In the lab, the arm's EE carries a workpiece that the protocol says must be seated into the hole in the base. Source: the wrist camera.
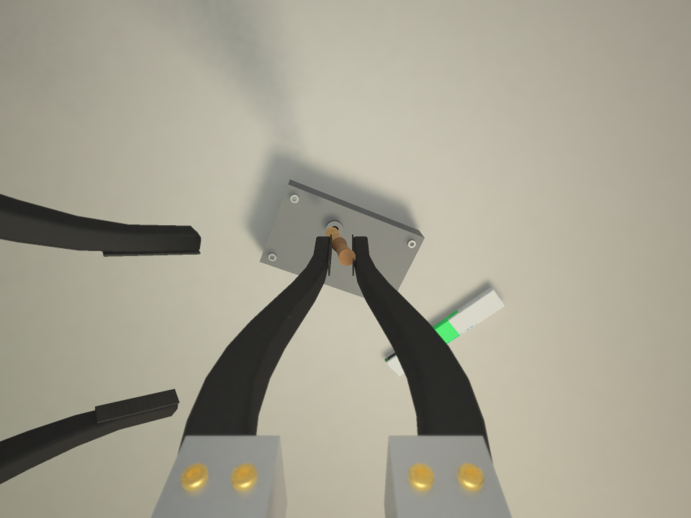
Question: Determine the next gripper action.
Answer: Swing the workpiece's tail end 6° left and 7° farther from the camera, pivoting on its tip. Shift the workpiece 2 mm right and 3 mm farther from the camera. Then push it straight in.
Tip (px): [330, 230]
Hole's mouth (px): [334, 229]
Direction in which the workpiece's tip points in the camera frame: [-0.16, -0.24, 0.96]
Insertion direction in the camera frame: [-0.07, -0.36, 0.93]
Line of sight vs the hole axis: 19°
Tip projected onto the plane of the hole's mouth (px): [329, 225]
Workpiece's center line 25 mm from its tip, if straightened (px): [331, 248]
